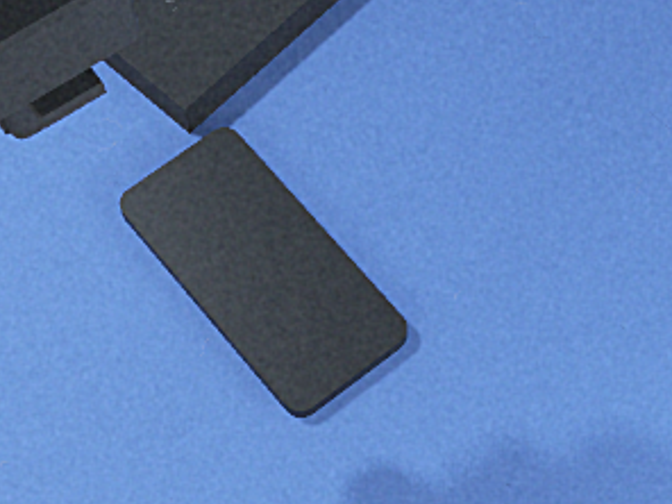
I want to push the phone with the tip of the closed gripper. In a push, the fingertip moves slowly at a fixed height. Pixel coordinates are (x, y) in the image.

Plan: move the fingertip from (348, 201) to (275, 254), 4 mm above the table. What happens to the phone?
It slides along with almost no turn.
